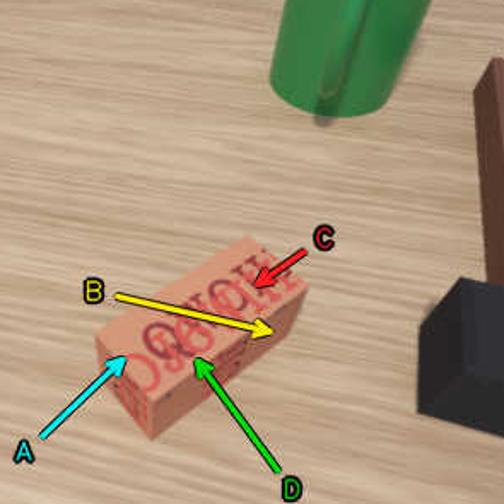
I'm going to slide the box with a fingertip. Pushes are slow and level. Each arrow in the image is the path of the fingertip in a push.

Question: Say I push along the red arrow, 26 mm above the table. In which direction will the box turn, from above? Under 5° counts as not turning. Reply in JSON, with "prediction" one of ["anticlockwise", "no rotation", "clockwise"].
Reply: {"prediction": "no rotation"}
